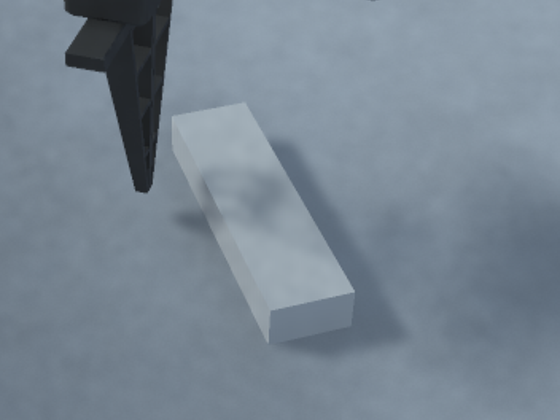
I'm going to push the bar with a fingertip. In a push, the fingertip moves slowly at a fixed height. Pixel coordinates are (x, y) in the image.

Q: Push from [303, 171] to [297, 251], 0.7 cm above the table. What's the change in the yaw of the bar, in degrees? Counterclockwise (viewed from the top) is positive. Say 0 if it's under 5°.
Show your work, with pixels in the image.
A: In the image, it goes mostly down.
The center of mass is at [255, 214].
The push's line passes right of the center of mass.
Pushing down, right of the center of mass, turns it clockwise.
Answer: -10
